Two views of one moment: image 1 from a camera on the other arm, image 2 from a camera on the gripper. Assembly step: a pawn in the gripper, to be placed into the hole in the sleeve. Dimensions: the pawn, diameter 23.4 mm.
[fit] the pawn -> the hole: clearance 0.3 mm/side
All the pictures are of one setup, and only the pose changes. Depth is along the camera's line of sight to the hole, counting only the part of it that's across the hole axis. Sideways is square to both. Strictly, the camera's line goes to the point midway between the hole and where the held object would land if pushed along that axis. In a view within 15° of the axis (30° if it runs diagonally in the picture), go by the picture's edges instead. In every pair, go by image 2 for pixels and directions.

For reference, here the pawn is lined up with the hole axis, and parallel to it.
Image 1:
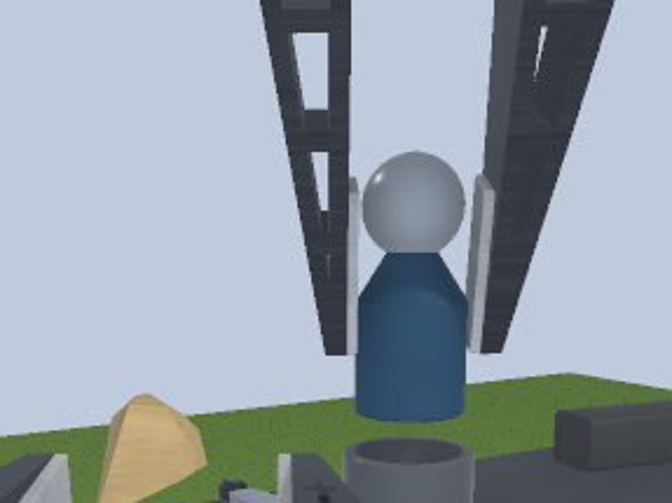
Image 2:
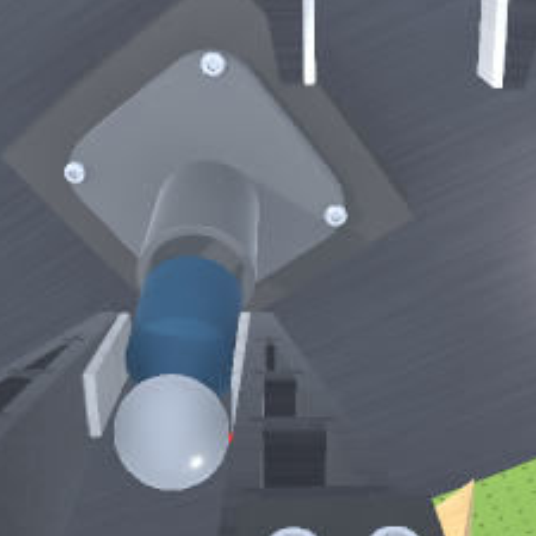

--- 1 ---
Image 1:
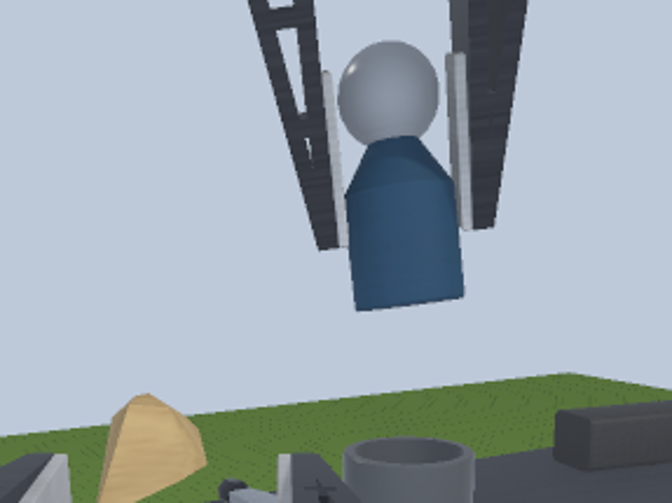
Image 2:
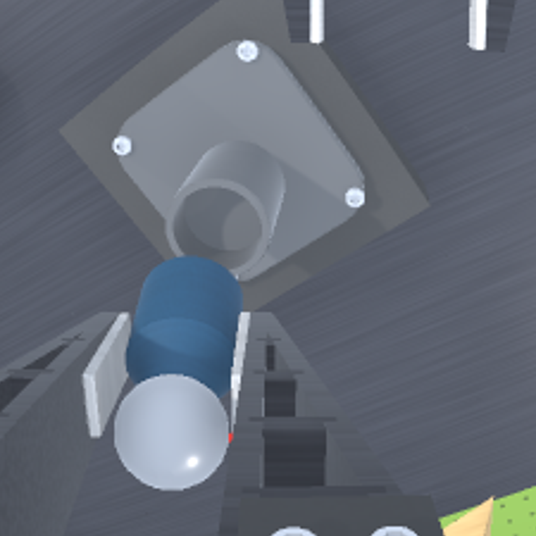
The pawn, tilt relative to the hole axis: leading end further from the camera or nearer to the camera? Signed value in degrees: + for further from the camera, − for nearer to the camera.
-3.1
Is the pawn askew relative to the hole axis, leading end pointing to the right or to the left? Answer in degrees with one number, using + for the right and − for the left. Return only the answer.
-8.5

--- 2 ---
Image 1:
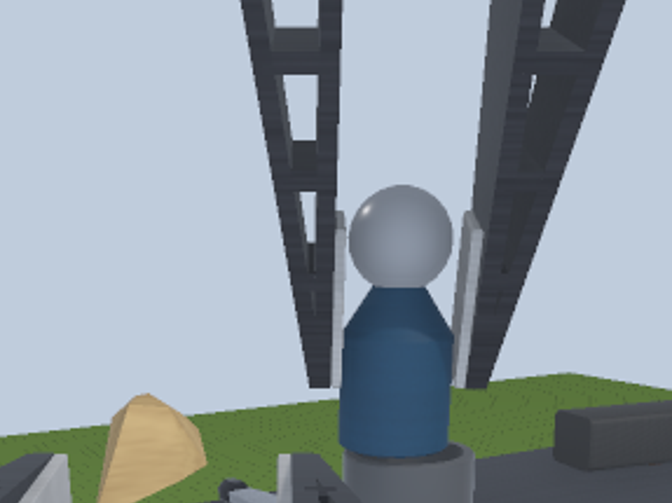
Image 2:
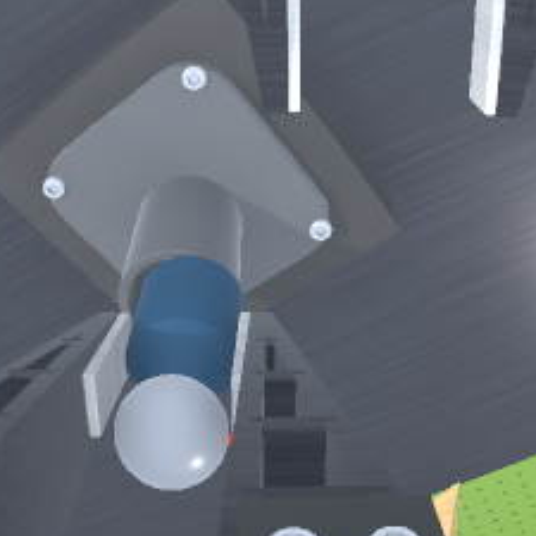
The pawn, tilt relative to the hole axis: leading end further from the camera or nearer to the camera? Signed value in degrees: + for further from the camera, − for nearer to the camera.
1.5
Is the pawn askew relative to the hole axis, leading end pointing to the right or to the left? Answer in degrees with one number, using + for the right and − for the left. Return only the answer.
1.5

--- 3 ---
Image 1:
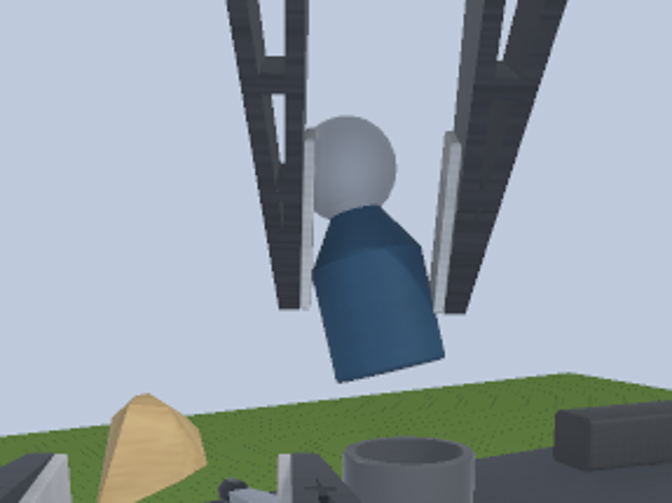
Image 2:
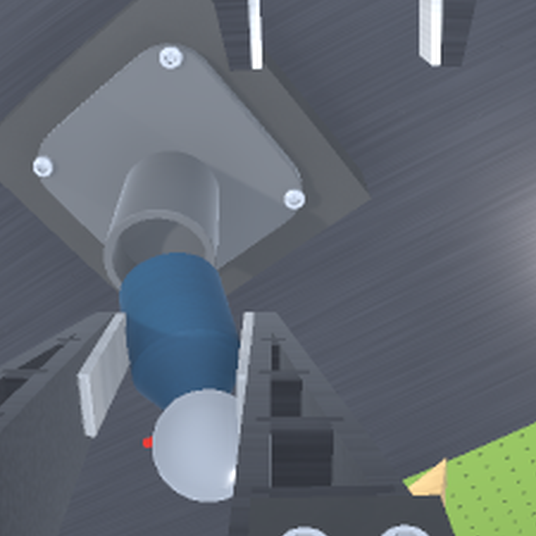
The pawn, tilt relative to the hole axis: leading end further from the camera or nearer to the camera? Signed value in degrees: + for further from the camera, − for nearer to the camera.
-7.7
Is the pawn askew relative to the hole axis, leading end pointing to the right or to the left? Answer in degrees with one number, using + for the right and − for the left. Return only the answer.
-14.6

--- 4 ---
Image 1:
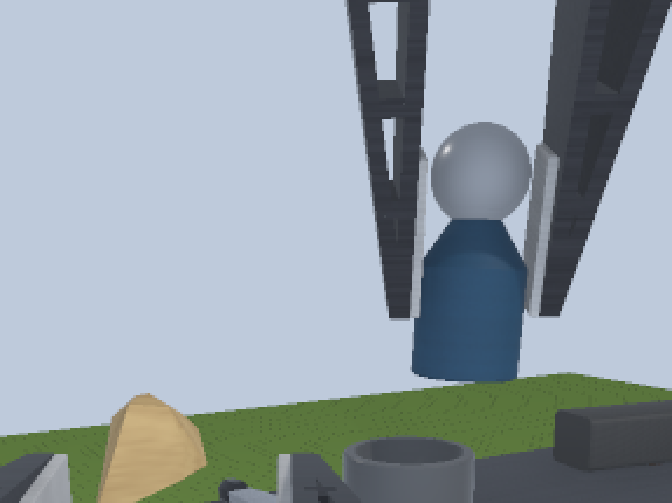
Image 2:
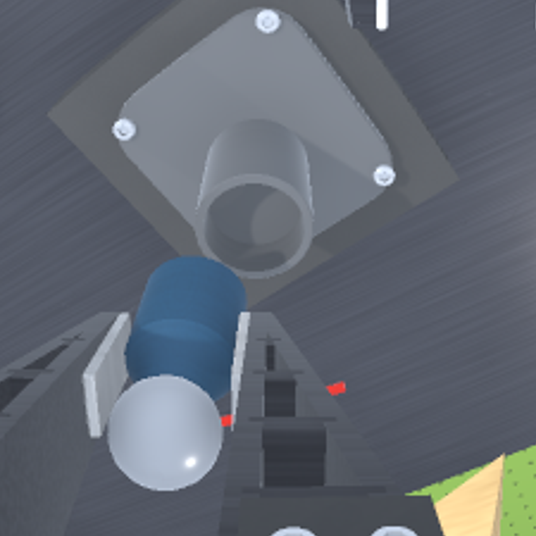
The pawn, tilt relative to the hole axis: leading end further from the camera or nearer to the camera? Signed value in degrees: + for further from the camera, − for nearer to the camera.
-0.9
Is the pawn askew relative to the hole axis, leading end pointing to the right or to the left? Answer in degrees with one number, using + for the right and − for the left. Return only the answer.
2.7
